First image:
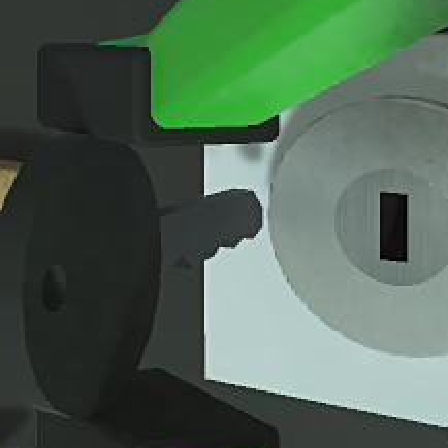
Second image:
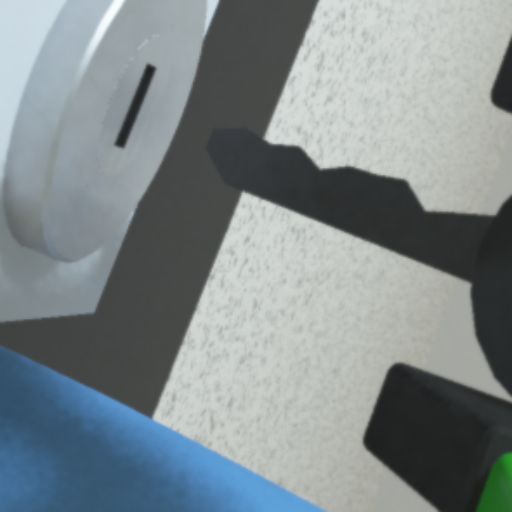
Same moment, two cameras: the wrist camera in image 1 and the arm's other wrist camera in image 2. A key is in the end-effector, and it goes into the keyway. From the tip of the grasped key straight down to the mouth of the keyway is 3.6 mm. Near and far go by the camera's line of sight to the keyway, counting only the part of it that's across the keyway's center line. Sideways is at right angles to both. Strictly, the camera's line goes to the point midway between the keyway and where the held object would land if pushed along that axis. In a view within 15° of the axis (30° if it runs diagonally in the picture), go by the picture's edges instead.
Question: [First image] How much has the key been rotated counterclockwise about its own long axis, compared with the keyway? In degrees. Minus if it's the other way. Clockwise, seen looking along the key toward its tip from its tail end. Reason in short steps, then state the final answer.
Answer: Across its tip, its midline runs from (253, 224) to (253, 207)
Matched to the keyway, that would run from (253, 224) to (253, 207)
So it's rolled about 0°
Answer: 0
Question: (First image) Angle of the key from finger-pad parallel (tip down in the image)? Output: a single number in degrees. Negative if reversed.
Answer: 0
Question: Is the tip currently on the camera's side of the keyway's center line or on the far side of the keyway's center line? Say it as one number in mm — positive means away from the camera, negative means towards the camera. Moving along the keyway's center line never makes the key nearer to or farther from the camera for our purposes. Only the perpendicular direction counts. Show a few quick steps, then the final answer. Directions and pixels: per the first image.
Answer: The first image: tip at (253, 215), keyway at (393, 227)
The second image: tip at (212, 139), keyway at (135, 105)
Let g be the gap along the axis, d the offset away from the first image's camera, and s the offset downward in the first image
s ≈ -6.5 mm
In the first image it looks 12.8 mm out along the axis: 0.32 g + 0.95 d + 0.07 s = 12.8
In the second image it looks 8.0 mm out along the axis: 0.95 g + 0.29 d - 0.14 s = 8.0
Solving: g = 3.6 mm, d = 12.7 mm
Answer: 12.7
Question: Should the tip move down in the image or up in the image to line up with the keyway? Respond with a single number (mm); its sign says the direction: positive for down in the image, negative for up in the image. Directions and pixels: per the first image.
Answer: 6.5
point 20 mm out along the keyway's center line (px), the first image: (331, 255)
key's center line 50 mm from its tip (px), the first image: (16, 293)
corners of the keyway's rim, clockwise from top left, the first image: (379, 191), (407, 194), (408, 262), (380, 259)
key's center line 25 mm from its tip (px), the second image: (461, 238)
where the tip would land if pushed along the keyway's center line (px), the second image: (178, 126)
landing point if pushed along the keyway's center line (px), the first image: (265, 212)
